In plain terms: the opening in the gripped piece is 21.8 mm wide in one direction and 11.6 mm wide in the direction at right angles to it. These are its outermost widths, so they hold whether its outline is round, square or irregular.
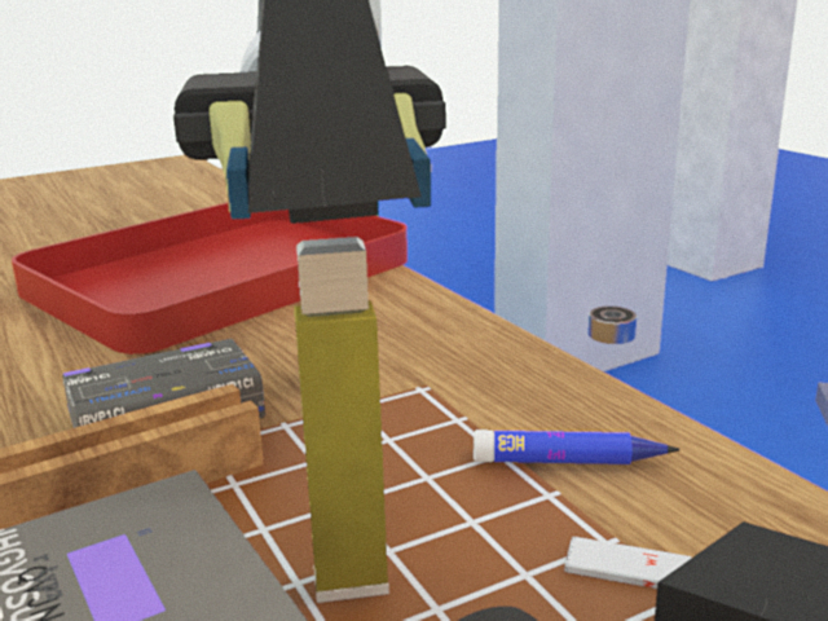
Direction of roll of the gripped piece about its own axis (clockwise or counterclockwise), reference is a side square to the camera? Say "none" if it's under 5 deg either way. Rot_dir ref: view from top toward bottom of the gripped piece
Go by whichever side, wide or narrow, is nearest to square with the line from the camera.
none
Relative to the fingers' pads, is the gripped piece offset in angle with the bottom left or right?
Right
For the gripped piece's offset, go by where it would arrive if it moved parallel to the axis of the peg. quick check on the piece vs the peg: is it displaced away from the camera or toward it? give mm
away from the camera, 9 mm
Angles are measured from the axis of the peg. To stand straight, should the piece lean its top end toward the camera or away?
away
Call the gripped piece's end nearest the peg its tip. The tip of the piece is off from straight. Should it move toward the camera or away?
toward
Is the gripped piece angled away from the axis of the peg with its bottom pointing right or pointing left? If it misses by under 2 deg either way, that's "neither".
neither
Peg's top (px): (330, 242)
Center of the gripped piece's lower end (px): (332, 210)
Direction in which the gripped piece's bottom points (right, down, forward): [0.04, 0.88, 0.46]
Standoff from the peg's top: 8 mm
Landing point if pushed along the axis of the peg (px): (334, 233)
